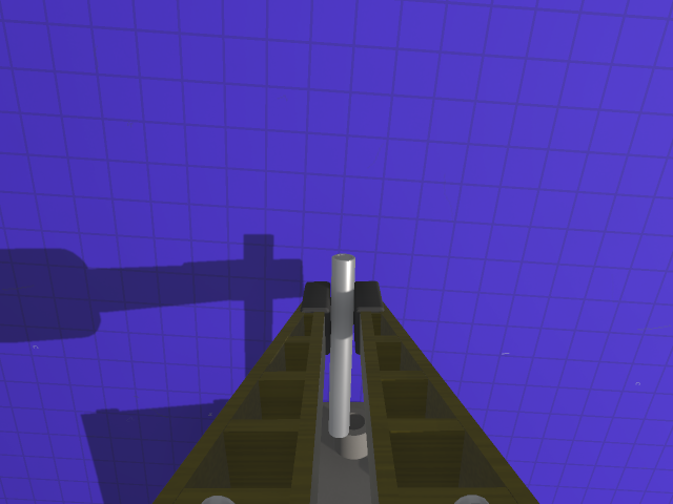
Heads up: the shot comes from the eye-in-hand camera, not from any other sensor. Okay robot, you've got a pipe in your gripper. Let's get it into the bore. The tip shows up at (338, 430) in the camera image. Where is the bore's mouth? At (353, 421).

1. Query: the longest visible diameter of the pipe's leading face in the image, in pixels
20 px
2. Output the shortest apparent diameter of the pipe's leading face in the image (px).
15 px
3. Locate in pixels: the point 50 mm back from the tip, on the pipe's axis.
(342, 306)
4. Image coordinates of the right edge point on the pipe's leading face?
(349, 430)
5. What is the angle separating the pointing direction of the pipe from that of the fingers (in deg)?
92.9 degrees
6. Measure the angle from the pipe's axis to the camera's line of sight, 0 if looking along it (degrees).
49.0 degrees
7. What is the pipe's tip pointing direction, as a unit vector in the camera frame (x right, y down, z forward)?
[-0.02, 0.95, 0.30]
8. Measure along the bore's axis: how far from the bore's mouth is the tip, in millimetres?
2.0 mm
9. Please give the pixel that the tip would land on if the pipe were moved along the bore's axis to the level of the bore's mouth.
(338, 434)
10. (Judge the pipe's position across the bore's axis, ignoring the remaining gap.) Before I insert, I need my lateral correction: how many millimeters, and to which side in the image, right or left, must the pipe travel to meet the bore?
5.4 mm, right
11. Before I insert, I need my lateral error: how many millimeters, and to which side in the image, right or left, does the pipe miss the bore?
5.4 mm, left
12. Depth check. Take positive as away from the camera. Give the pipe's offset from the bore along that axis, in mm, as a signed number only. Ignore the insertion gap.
-7.2
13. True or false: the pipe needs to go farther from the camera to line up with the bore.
True
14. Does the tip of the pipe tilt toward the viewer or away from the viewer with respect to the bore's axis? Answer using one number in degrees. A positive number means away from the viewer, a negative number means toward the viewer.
-2.2
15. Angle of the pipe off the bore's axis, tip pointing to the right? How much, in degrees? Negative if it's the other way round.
-1.5
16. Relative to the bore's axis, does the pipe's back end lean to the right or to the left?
right
